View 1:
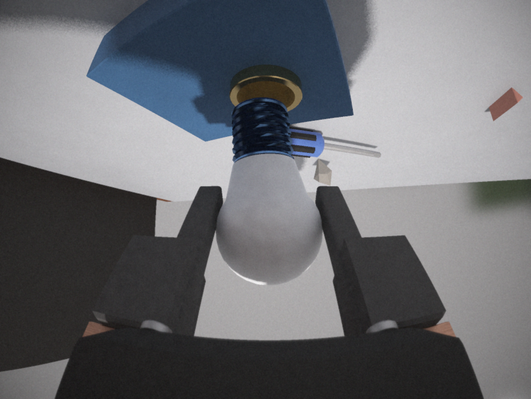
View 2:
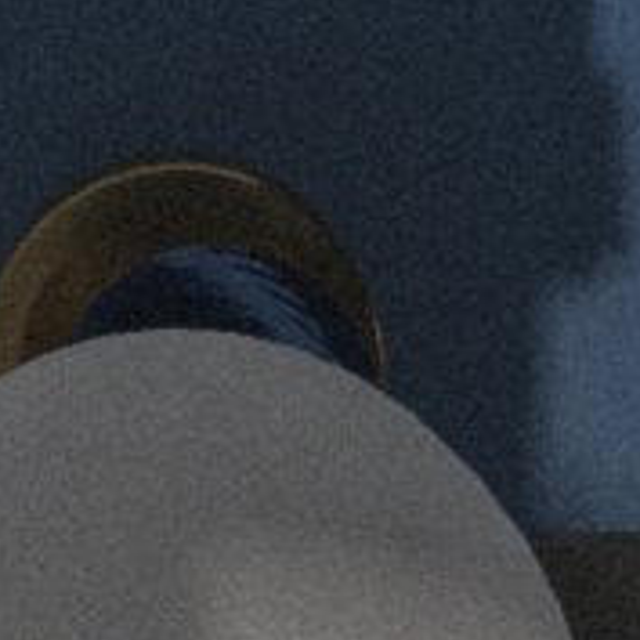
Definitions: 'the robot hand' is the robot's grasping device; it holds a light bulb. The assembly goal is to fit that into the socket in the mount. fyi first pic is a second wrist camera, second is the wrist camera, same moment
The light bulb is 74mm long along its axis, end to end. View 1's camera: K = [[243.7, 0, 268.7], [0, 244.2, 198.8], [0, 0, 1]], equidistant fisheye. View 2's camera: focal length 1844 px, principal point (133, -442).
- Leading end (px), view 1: (259, 111)
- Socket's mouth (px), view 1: (265, 98)
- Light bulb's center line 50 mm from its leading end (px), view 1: (268, 223)
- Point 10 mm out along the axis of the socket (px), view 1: (265, 116)
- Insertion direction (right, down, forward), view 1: [0.00, -0.99, 0.17]
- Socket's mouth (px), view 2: (181, 376)
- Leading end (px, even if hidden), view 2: (218, 405)
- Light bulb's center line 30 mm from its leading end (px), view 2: (201, 575)
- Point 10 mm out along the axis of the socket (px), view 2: (184, 417)
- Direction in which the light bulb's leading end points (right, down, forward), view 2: [0.08, 0.10, 0.99]
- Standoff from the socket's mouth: 7 mm
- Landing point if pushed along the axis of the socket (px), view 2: (214, 376)
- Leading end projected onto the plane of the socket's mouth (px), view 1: (259, 98)
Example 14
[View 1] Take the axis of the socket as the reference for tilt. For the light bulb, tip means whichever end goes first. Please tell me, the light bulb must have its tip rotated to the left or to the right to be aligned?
To the right.
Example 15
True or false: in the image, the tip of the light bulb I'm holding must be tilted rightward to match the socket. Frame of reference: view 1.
True
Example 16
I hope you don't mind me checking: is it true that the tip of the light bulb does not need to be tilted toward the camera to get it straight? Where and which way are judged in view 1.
No
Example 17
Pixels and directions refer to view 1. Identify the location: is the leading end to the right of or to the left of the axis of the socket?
Left
